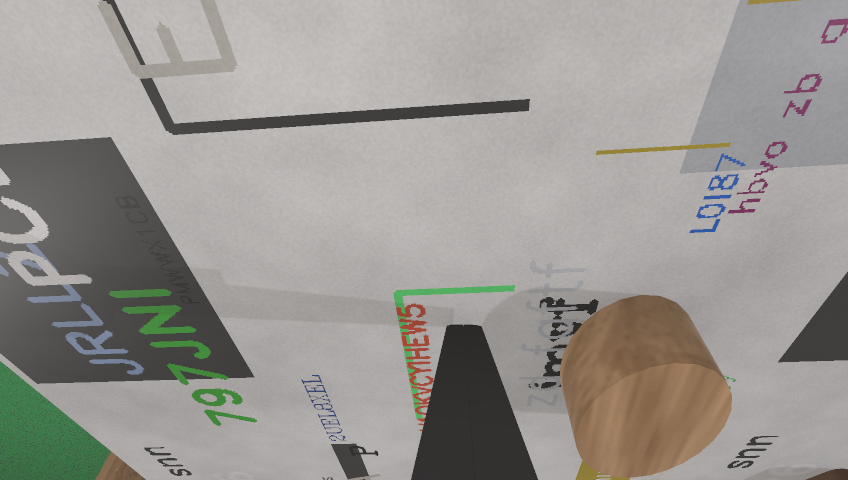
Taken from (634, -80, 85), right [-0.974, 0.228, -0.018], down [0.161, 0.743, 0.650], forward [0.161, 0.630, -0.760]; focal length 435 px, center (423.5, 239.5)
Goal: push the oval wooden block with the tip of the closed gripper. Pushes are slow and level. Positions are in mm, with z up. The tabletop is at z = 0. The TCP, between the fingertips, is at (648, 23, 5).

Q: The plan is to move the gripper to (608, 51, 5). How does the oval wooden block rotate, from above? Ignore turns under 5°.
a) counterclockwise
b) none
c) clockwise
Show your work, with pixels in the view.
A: The push goes from (463, 332) to (601, 369).
In the view, it goes mostly right.
The center of mass is at (635, 395). Projected to the push's height, it's at (628, 377).
The push's line passes through the center of mass.
Pushing right, through the center of mass, slides it with almost no turn.
Answer: b

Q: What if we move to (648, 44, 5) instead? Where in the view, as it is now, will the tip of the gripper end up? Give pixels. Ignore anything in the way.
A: (474, 371)

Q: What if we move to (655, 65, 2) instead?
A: (462, 398)

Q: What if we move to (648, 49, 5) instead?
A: (476, 378)

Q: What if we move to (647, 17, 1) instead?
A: (461, 309)
